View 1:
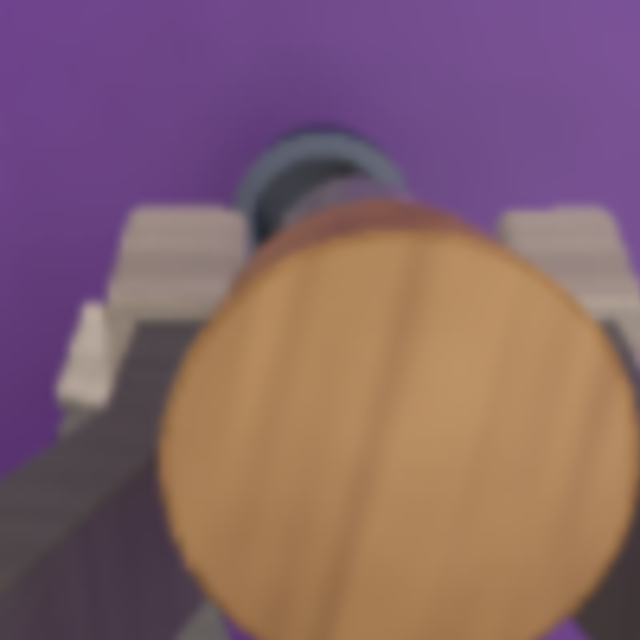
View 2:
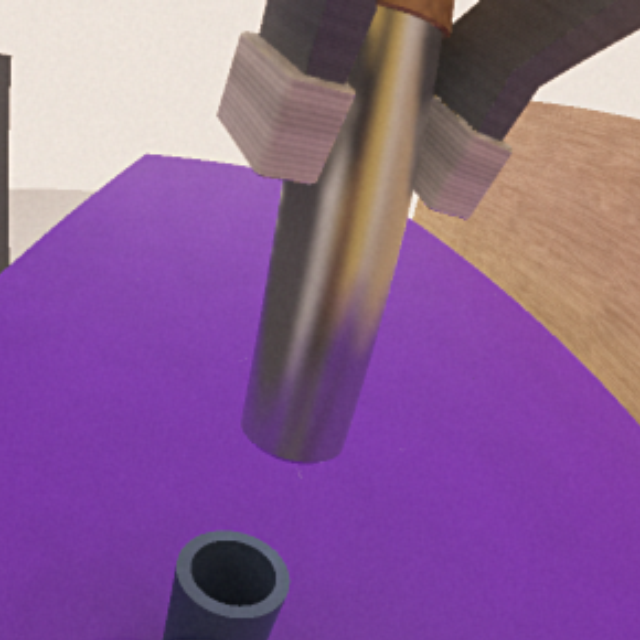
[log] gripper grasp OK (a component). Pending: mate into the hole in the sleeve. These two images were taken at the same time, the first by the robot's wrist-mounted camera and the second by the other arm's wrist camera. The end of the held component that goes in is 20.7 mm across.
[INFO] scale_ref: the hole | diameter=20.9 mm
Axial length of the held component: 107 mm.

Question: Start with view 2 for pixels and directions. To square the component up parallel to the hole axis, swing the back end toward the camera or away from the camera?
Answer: toward
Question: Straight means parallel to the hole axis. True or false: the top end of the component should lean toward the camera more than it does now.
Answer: True
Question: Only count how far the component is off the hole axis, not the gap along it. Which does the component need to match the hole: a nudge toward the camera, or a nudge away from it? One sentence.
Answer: It needs a nudge toward the camera.
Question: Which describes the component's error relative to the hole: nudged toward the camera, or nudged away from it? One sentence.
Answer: It's nudged away from the camera.
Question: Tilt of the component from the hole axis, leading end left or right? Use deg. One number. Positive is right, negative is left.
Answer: 1
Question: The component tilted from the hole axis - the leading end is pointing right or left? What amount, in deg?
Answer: right, 1°
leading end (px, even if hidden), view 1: [358, 260]
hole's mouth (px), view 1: [323, 225]
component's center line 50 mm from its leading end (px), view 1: [369, 313]
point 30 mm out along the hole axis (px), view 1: [323, 249]
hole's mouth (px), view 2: [233, 571]
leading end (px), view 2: [290, 438]
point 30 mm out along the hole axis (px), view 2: [262, 473]
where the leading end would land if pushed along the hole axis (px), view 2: [250, 570]
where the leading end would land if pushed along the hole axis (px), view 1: [351, 227]
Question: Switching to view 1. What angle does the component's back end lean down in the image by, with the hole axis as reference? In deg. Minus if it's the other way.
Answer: -2
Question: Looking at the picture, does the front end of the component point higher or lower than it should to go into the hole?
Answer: lower
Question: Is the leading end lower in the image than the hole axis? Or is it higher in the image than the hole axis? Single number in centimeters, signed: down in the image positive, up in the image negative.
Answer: 0.03
